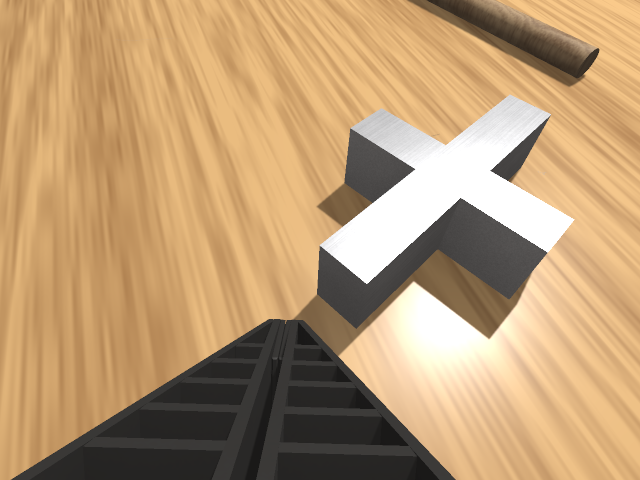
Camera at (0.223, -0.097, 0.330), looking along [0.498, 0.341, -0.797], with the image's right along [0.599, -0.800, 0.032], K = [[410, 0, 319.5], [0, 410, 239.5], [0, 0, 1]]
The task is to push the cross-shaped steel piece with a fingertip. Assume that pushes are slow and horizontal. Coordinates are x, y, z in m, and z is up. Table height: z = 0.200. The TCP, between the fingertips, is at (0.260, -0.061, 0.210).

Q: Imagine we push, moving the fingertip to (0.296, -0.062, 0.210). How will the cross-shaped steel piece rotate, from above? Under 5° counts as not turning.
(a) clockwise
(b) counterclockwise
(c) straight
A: c

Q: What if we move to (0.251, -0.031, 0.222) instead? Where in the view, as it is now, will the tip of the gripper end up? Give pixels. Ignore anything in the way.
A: (190, 291)

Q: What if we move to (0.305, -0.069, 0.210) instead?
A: (383, 259)

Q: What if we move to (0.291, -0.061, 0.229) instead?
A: (348, 242)

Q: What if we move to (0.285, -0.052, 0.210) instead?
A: (313, 273)

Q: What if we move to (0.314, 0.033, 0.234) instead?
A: (191, 85)

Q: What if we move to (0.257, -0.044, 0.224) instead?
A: (232, 297)
